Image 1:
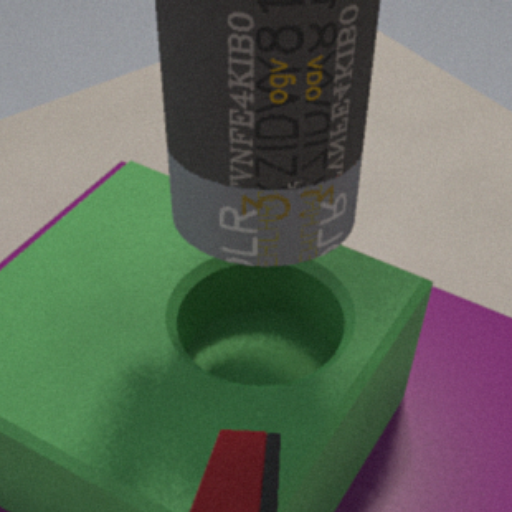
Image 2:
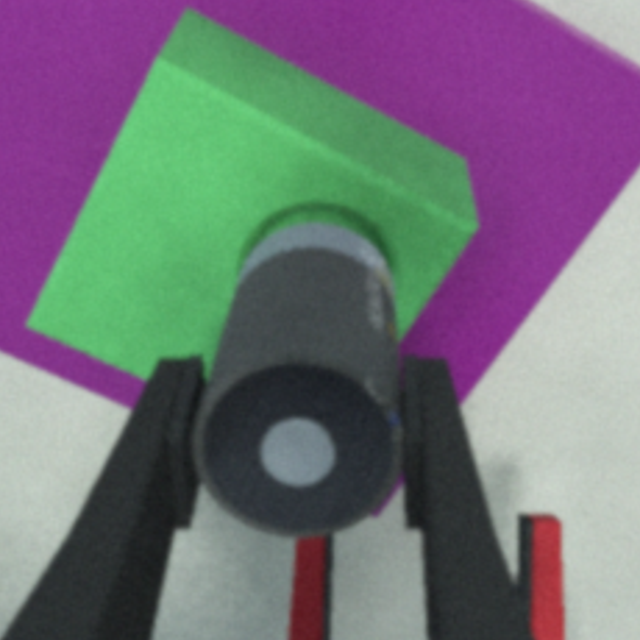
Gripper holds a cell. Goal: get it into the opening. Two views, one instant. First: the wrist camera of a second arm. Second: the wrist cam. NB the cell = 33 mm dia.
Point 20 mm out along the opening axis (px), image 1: (261, 234)
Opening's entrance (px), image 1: (260, 312)
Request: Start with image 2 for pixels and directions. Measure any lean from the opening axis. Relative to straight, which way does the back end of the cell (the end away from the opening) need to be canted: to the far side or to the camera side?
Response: Far side
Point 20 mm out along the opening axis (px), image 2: (315, 322)
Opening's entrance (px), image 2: (319, 276)
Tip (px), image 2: (316, 297)
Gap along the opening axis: 20 mm
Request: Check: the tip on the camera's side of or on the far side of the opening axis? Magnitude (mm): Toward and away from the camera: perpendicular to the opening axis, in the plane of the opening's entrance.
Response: 6 mm to the camera's side
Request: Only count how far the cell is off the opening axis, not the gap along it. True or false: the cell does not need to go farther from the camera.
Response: False
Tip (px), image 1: (264, 214)
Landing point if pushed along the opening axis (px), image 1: (263, 291)
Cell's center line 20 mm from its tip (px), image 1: (265, 106)
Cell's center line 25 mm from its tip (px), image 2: (310, 349)
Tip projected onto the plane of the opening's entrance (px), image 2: (320, 253)
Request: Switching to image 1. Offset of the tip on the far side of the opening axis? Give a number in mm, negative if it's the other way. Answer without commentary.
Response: 6
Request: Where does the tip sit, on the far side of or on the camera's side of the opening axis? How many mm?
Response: 6 mm to the far side
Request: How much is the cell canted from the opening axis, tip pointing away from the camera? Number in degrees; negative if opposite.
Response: -7
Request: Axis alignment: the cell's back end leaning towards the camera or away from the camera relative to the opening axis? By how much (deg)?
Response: 7° away
